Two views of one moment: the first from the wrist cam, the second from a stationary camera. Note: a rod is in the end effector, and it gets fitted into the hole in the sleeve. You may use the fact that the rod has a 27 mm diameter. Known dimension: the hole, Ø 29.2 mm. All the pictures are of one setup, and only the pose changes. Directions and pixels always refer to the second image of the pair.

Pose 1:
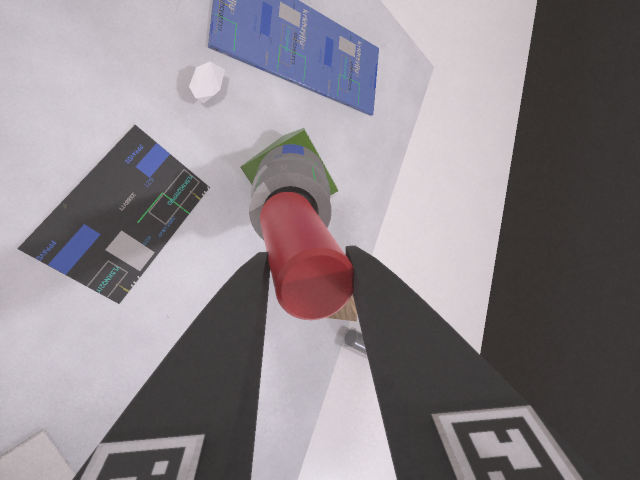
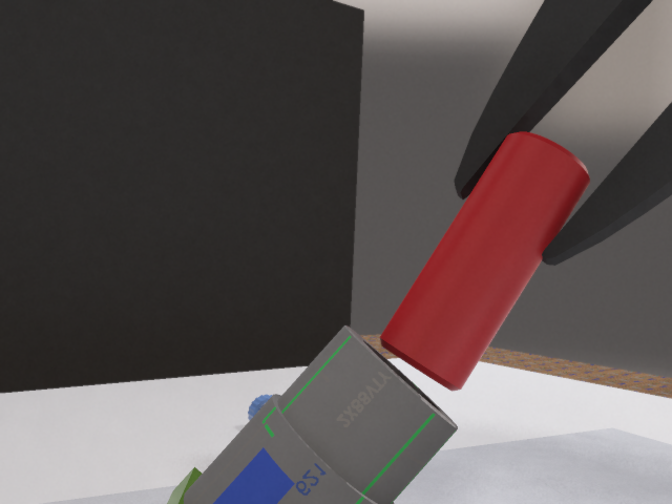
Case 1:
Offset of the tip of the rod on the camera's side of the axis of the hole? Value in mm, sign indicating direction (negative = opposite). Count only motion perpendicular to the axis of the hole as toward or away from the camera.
0
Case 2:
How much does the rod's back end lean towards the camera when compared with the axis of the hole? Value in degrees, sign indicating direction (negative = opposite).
0
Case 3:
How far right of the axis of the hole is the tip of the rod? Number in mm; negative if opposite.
2
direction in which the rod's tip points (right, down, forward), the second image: [-0.54, 0.84, -0.05]

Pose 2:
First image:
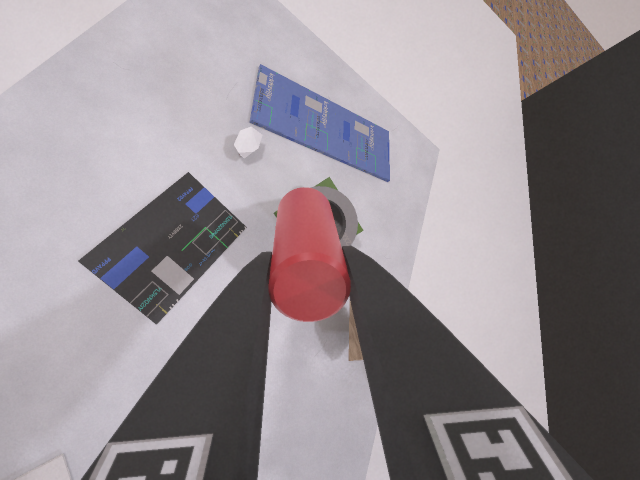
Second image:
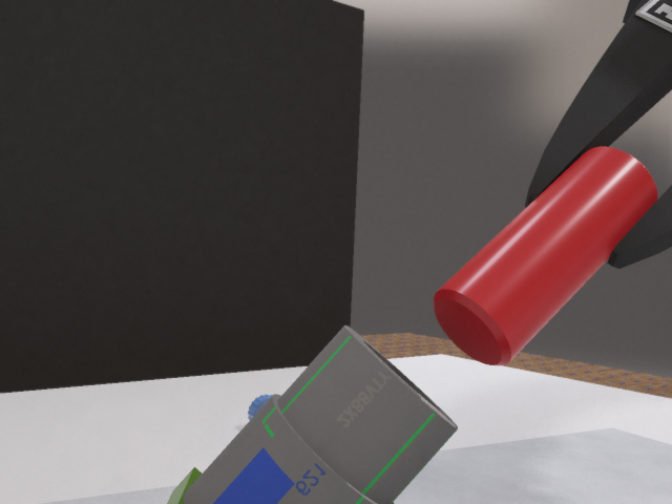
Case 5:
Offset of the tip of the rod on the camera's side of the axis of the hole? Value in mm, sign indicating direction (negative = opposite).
9
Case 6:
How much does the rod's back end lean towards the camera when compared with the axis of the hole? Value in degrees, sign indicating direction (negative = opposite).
-21
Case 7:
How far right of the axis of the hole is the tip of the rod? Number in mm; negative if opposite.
5
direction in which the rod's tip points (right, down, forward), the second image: [-0.71, 0.61, -0.36]

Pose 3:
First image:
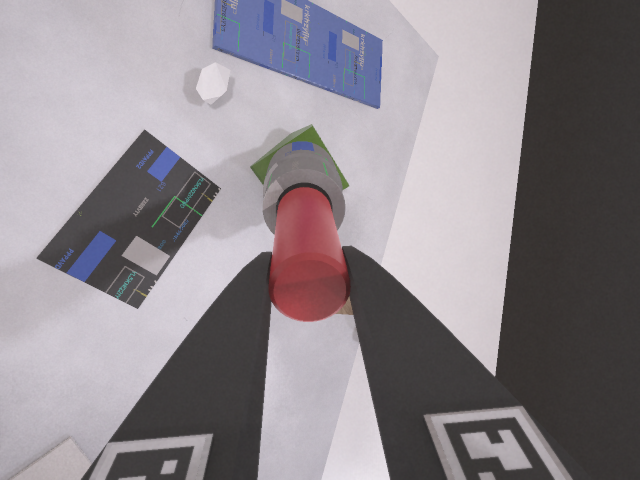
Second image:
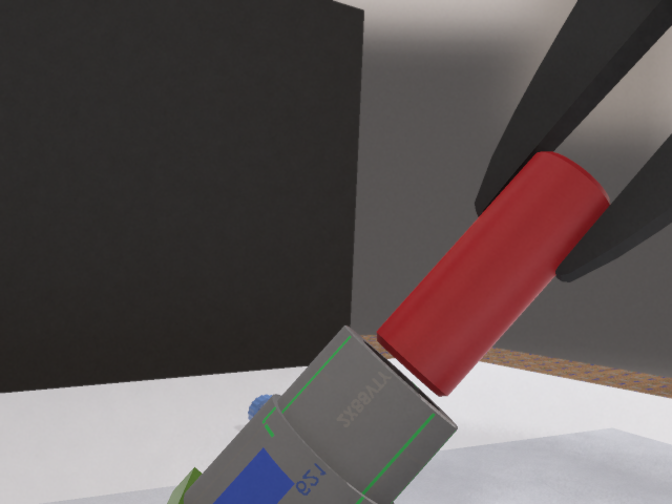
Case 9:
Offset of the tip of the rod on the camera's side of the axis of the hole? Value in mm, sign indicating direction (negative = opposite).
0
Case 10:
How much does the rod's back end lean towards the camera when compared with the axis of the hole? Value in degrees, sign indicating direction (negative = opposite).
0
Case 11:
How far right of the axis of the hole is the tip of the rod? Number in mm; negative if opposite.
0
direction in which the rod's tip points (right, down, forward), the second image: [-0.67, 0.74, -0.02]

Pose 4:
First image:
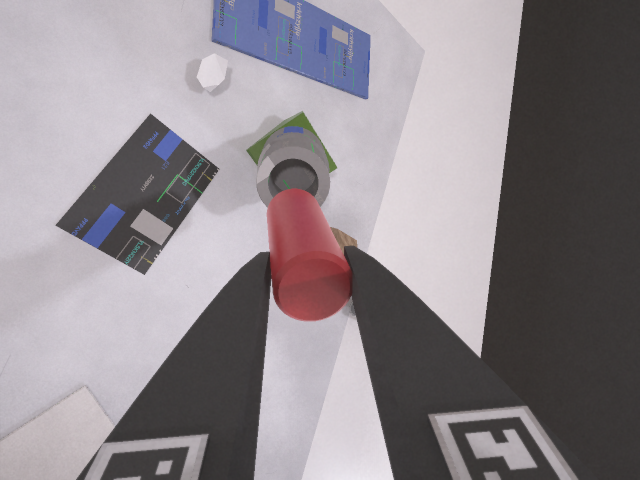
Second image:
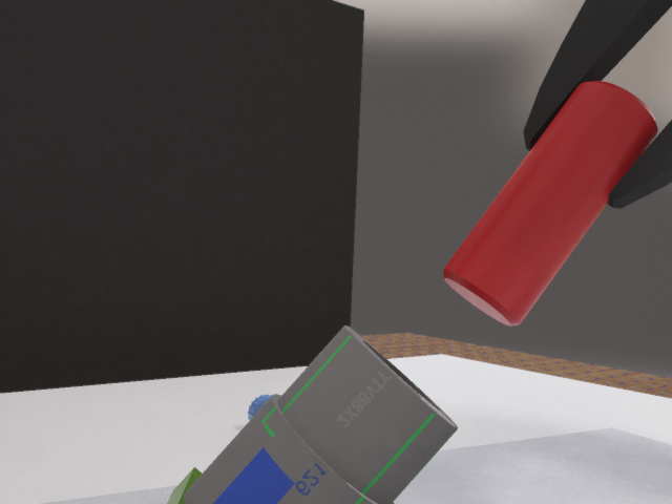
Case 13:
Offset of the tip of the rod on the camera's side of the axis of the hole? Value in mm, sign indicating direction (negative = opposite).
-6
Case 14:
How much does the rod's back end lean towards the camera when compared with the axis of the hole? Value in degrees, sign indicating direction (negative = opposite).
-1
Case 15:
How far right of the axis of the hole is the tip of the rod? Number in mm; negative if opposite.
2
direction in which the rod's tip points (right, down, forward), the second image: [-0.60, 0.80, -0.06]

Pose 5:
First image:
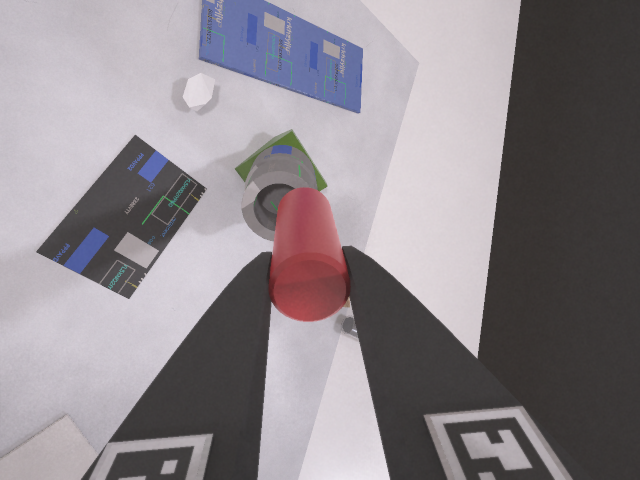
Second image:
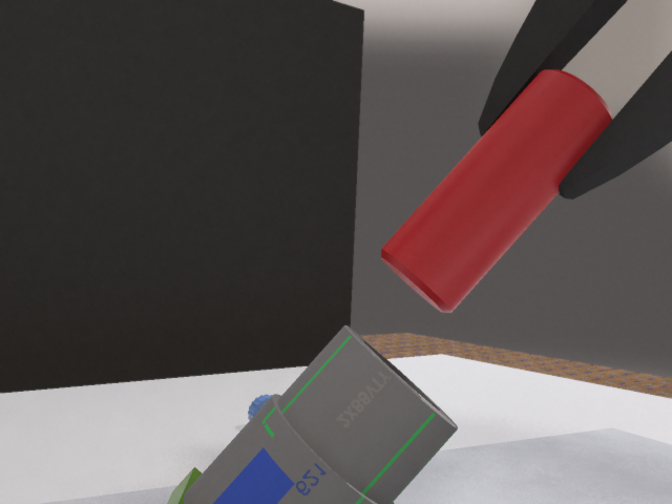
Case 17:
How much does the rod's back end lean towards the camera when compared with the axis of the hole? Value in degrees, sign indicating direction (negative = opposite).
0
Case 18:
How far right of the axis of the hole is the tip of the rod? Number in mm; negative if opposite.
-15
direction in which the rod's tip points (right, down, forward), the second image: [-0.67, 0.74, -0.02]
